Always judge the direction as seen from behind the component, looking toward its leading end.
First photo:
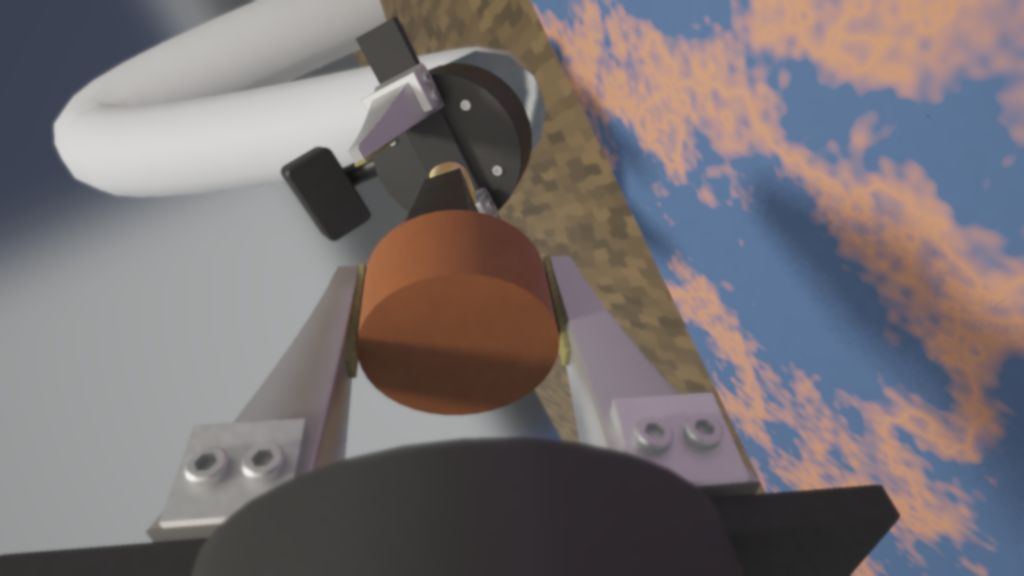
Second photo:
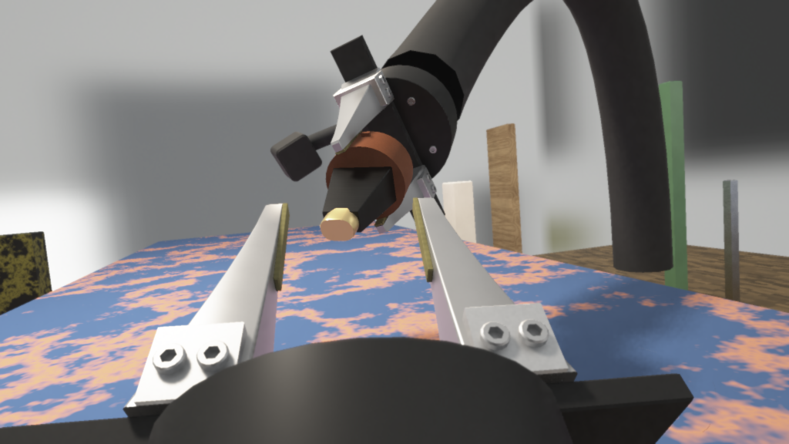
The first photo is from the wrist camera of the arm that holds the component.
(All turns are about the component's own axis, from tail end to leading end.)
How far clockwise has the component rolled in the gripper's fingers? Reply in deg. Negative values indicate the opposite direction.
-19

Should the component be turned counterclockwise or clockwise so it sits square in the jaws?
clockwise
